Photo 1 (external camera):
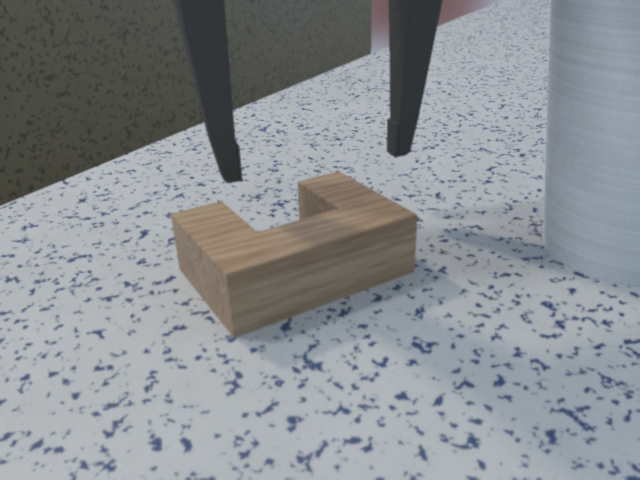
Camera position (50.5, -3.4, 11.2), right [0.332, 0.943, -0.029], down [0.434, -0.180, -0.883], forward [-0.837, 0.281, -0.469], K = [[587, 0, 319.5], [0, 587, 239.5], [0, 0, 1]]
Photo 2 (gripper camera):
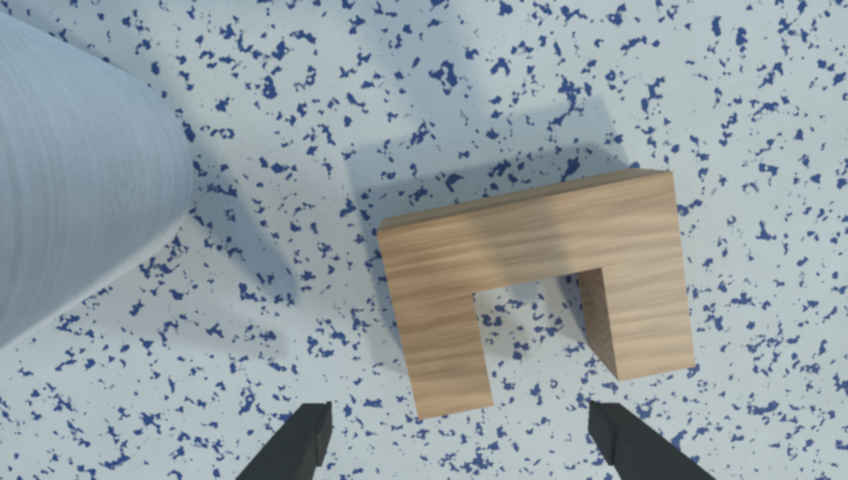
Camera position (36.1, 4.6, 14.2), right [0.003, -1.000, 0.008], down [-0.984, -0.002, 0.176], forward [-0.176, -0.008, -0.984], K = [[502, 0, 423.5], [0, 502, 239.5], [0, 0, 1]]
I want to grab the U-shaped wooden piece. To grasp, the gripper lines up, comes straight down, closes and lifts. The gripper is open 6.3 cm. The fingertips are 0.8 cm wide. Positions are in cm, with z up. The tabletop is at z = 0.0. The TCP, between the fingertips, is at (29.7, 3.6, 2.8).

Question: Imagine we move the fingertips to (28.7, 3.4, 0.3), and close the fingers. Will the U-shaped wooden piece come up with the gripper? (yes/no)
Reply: no

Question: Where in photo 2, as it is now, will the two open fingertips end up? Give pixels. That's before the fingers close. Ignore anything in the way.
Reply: (356, 400) and (567, 399)

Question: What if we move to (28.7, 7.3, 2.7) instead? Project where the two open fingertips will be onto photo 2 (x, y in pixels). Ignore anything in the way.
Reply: (188, 446) and (438, 445)
